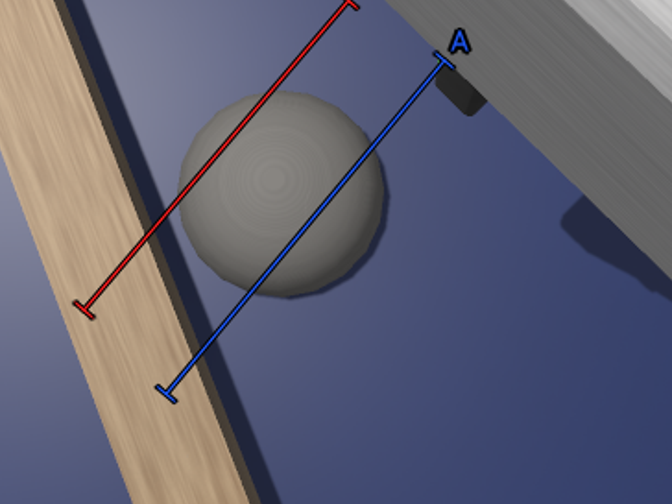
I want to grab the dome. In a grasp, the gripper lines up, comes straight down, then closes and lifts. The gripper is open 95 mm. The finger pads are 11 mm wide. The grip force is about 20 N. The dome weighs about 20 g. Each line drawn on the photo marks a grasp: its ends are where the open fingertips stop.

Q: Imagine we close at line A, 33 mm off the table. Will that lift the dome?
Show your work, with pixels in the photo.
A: Open fingertips: (166, 394) and (444, 60)
Way in: clear.
Between the pads: nothing. They close 9 mm short of it.
Answer: No.
